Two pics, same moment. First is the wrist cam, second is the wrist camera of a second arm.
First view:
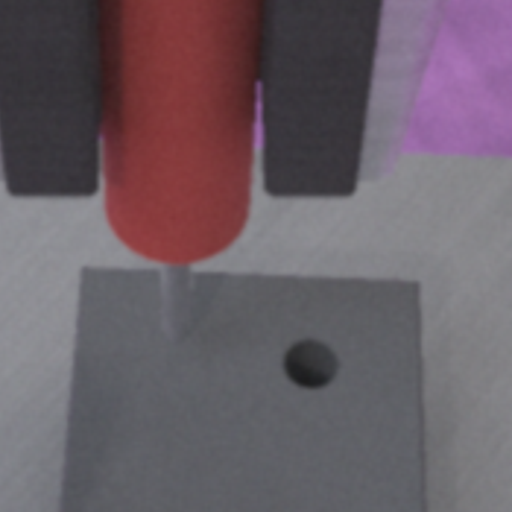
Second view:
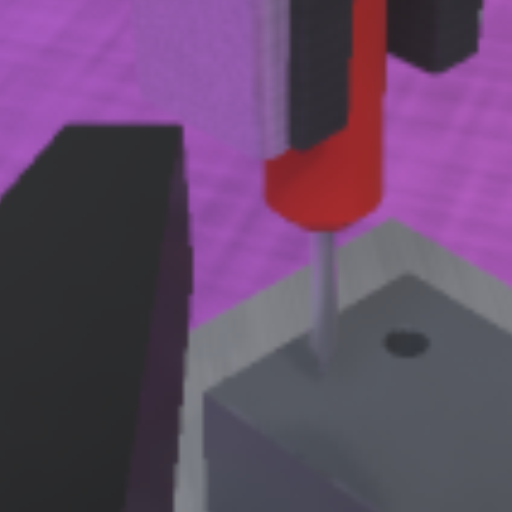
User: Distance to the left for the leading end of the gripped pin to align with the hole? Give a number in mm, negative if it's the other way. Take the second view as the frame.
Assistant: -7.1
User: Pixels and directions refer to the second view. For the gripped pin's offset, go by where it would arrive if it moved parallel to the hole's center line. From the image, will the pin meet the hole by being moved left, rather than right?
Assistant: No
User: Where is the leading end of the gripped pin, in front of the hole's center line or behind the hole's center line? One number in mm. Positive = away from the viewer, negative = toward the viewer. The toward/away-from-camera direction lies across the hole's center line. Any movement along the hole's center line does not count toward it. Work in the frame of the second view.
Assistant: -7.5
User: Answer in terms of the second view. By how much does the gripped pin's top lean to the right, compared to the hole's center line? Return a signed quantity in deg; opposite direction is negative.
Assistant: -2
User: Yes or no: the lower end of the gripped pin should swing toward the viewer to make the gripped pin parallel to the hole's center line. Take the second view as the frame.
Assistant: no
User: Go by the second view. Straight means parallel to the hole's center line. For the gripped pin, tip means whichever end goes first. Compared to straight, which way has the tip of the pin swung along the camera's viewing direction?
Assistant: Toward the camera
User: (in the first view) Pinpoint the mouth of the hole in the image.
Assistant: (311, 362)
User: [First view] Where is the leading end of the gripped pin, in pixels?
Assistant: (174, 345)
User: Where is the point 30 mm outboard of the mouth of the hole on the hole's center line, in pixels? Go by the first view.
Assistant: (337, 148)
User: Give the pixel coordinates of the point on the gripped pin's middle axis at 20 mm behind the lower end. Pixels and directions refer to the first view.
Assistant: (177, 193)
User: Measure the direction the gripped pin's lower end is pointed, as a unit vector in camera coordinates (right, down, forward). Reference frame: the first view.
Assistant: [-0.01, 0.64, 0.77]
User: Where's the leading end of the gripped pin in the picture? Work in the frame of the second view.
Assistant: (324, 376)
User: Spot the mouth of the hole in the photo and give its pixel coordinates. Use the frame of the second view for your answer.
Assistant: (405, 341)
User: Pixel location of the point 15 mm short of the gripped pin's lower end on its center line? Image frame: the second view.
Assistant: (323, 233)
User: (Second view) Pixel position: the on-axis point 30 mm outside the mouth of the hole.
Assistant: (425, 56)
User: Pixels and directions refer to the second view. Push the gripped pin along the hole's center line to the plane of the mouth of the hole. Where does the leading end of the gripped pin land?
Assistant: (324, 390)
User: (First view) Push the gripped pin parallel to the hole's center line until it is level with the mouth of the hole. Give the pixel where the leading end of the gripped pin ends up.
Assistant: (174, 354)
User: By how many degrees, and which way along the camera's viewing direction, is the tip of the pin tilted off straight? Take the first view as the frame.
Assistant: 3° toward the camera
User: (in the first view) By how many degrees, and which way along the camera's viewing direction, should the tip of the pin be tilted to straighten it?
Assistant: 3° away from the camera
